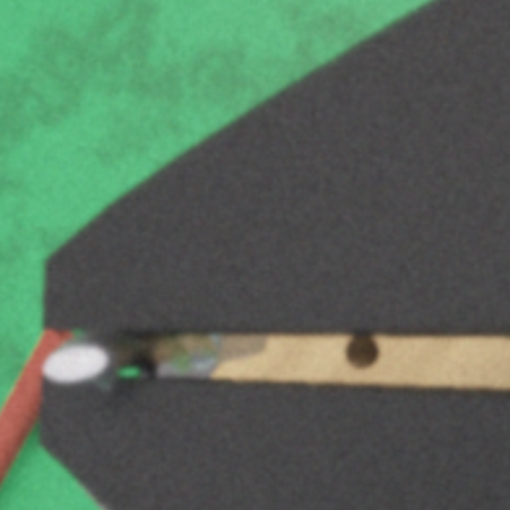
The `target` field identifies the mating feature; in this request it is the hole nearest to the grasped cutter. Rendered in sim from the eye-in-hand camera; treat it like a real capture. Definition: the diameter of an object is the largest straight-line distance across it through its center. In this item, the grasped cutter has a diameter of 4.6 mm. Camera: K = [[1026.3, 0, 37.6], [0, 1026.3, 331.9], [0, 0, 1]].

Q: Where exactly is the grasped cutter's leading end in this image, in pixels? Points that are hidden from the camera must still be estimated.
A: [250, 338]

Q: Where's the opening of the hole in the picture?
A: [361, 351]

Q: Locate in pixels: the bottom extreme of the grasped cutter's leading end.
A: [249, 353]

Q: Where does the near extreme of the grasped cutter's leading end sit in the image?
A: [265, 340]

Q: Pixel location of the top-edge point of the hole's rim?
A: [362, 334]

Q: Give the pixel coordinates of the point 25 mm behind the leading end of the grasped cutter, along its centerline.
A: [207, 345]

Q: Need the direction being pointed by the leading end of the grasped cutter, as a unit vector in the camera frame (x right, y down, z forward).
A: [0.37, -0.02, 0.93]

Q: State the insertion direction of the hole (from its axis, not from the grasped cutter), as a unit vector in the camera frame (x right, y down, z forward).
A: [0.58, 0.04, 0.81]

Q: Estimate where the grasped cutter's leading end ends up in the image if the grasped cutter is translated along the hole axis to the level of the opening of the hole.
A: [331, 346]

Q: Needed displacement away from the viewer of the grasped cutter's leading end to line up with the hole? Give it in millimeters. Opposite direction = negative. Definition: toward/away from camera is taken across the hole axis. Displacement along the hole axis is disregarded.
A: -4.5

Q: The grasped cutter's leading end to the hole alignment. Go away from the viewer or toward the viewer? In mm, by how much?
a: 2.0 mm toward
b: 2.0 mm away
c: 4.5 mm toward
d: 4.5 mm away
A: c

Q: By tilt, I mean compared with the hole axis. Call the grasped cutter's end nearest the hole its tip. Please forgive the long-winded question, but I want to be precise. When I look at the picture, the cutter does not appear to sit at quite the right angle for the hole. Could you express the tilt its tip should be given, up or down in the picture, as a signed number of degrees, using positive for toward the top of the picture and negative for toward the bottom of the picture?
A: -2°

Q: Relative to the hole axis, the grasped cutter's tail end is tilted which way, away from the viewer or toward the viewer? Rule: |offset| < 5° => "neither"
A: toward
